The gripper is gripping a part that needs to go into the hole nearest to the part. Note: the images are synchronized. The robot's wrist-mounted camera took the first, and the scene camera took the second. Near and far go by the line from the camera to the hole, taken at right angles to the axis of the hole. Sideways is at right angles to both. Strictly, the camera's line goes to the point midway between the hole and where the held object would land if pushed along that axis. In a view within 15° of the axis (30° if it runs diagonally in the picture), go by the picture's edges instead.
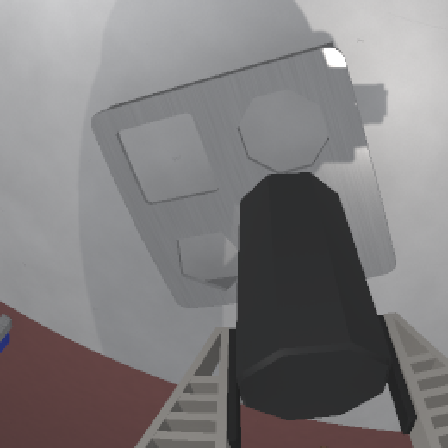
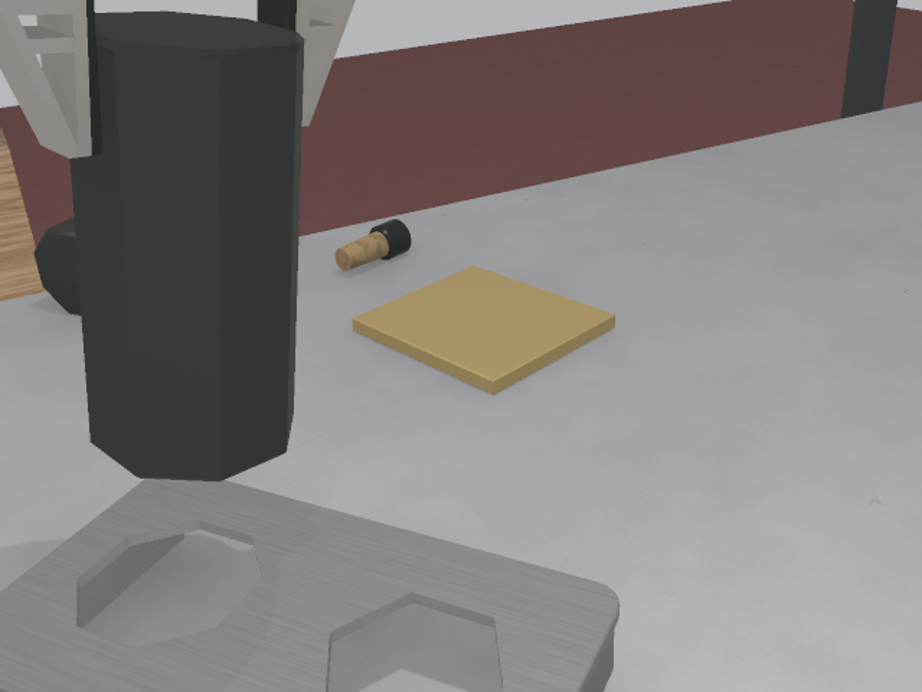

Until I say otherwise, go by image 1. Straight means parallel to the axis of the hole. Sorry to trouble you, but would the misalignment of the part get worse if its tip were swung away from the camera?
No
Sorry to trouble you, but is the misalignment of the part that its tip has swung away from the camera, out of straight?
No
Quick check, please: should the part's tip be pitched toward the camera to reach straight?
No
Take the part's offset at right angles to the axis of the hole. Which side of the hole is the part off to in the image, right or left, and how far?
Right, 7.4 mm
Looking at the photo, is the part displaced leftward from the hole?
No
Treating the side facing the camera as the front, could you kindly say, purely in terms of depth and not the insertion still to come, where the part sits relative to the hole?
Behind it
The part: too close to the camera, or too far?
Too far
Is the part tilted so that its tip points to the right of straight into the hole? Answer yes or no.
no
